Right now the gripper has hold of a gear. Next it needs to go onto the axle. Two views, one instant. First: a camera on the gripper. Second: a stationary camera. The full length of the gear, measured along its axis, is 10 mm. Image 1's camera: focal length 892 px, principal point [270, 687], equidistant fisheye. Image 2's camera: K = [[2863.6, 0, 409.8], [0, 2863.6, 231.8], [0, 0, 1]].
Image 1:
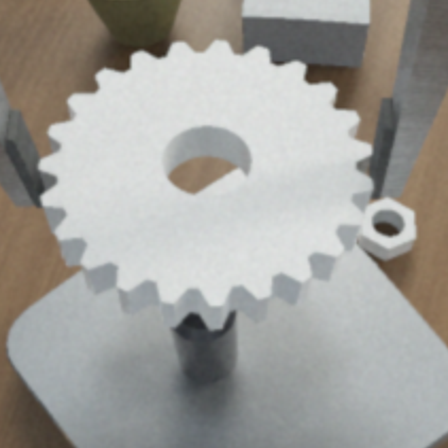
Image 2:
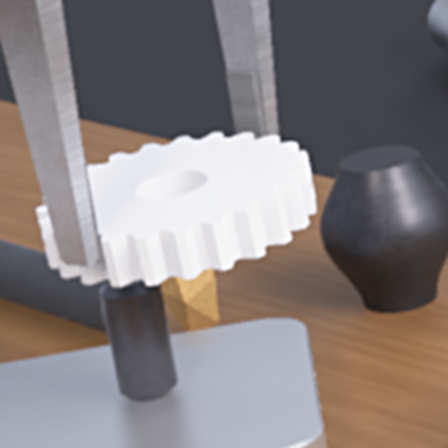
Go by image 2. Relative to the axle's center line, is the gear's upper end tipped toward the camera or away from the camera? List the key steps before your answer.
Leading end at [182, 228]
10 mm back along its center line: [172, 186]
If it were straight, that would be at [174, 185]
The difference has a component of 0.6 px toward the camera
At about 1.39 px/mm, that's 0.6 / 1.39 = 0.4 mm
Its upper end leans asin(0.4 / 10) = 2° that way, so its leading end points away from the camera
=> toward
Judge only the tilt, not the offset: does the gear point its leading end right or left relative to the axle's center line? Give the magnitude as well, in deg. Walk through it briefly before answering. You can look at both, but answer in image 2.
Leading end at [182, 228]
10 mm back along its center line: [172, 186]
If it were straight, that would be at [174, 185]
The difference has a component of 1.6 px left
At about 4.7 px/mm, that's 1.6 / 4.7 = 0.3 mm
Its upper end leans asin(0.3 / 10) = 2° that way, so its leading end points right
=> 2° right
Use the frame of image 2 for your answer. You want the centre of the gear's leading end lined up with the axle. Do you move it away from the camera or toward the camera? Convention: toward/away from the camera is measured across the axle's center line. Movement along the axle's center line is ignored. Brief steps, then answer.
Image 2: leading end at [182, 228], axle at [128, 278]
Image 1: leading end at [206, 189], axle at [201, 306]
Let g be the gap along the axis, d the offset away from image 2's camera, and s the offset to the right in image 2
s ≈ 13.4 mm
In image 2 it looks 8.3 mm out along the axis: 0.95 g + 0.32 d = 8.3
In image 1 it looks 3.7 mm across the axis (right is positive): -0.84 d - 0.54 s = 3.7
Solving: g = 13.1 mm, d = -13.0 mm
=> away
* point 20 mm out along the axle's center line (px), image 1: [195, 259]
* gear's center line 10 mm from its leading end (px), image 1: [206, 161]
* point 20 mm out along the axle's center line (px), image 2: [112, 193]
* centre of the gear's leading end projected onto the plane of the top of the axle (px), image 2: [192, 286]
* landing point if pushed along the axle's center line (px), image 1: [209, 224]
